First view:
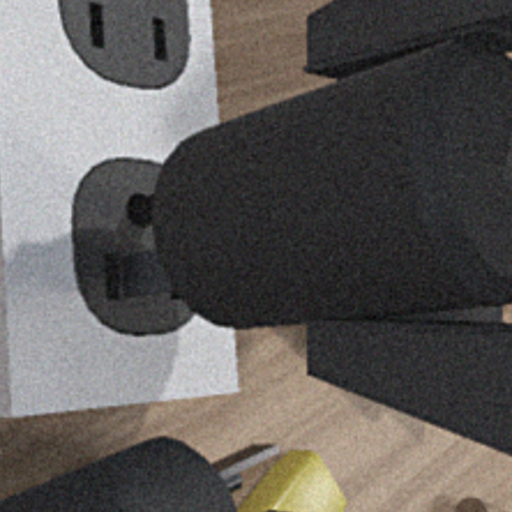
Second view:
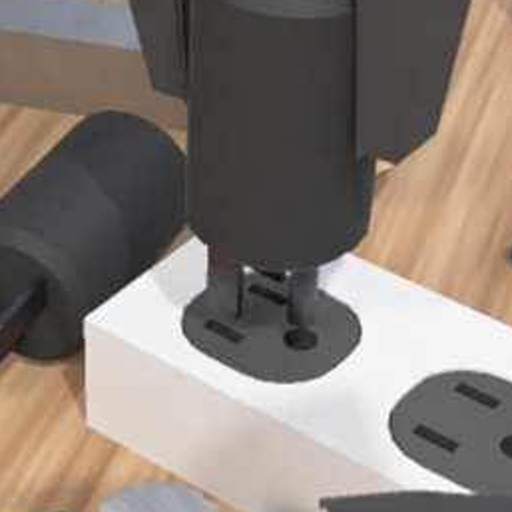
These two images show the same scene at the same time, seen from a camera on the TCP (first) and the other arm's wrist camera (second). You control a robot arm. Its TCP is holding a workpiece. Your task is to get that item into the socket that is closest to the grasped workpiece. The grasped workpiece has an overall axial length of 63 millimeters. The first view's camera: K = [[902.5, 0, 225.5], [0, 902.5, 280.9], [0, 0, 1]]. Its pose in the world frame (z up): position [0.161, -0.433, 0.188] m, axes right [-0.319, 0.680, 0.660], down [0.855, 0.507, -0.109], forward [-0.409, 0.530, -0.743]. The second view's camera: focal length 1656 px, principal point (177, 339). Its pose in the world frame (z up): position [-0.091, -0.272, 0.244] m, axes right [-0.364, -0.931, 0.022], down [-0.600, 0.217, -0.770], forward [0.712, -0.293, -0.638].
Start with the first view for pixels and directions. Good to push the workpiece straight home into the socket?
Yes. It's lined up and straight, so slide it straight in.
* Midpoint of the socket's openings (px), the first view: (143, 246)
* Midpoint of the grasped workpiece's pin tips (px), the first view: (156, 245)
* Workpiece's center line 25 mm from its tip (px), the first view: (264, 221)
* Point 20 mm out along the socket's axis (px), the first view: (224, 227)
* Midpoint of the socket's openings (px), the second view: (271, 325)
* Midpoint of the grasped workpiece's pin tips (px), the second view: (271, 306)
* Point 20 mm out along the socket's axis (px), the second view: (278, 227)
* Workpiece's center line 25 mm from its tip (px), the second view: (280, 179)
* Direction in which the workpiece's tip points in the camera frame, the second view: [-0.02, 0.77, 0.63]
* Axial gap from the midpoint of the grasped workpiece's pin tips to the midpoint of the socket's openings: 4 mm
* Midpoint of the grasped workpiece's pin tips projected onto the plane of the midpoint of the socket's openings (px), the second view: (270, 323)
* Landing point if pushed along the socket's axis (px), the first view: (142, 248)
